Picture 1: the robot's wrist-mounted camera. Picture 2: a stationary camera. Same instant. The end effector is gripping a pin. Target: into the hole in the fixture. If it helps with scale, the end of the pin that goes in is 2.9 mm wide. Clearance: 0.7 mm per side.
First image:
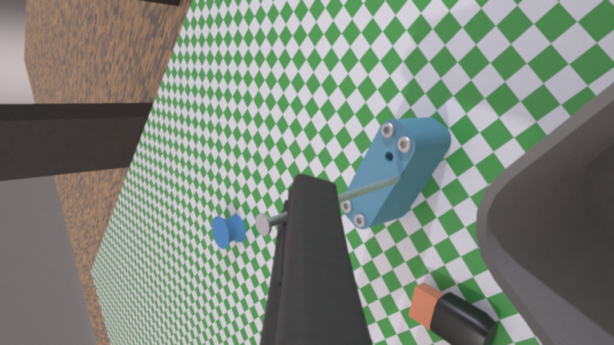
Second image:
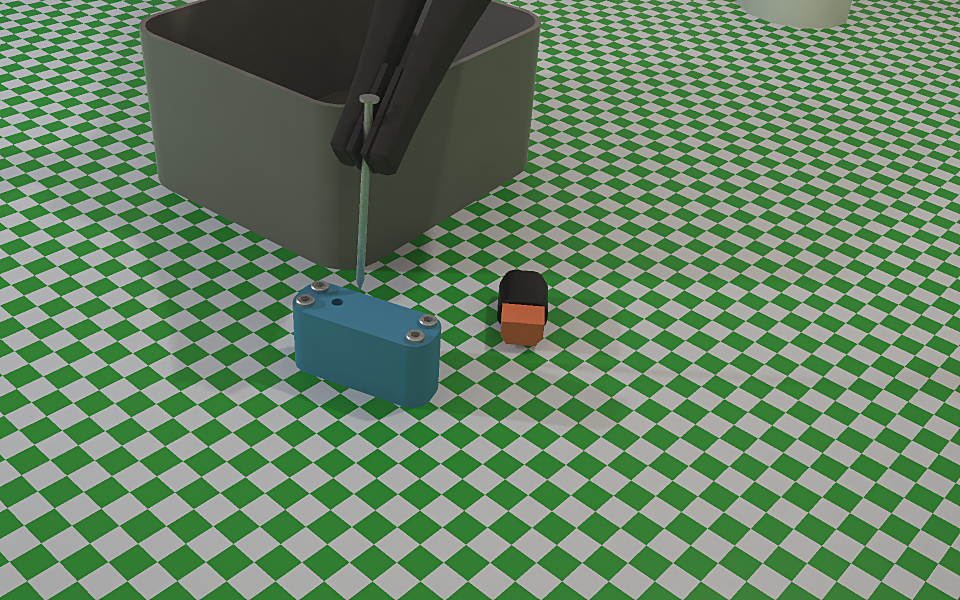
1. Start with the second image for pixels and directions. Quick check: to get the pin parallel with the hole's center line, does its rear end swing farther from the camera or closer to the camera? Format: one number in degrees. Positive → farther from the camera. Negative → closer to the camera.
-4
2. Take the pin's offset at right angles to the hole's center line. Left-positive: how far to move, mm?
8.0 mm
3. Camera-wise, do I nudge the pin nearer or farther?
nearer
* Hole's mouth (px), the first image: (389,156)
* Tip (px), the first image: (401,177)
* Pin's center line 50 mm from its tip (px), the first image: (318,206)
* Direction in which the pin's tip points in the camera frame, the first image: [0.71, -0.18, 0.68]
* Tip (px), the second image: (359,290)
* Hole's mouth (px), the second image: (337,302)
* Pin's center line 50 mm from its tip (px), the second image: (366,164)
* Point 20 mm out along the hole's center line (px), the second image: (336,255)
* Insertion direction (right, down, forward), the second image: [-0.06, 0.82, 0.58]
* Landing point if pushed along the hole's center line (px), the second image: (359,290)
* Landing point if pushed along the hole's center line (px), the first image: (401,177)
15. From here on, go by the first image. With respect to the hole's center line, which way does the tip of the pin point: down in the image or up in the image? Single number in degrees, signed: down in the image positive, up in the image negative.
-4
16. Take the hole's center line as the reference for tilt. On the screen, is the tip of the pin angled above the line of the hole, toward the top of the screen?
Yes
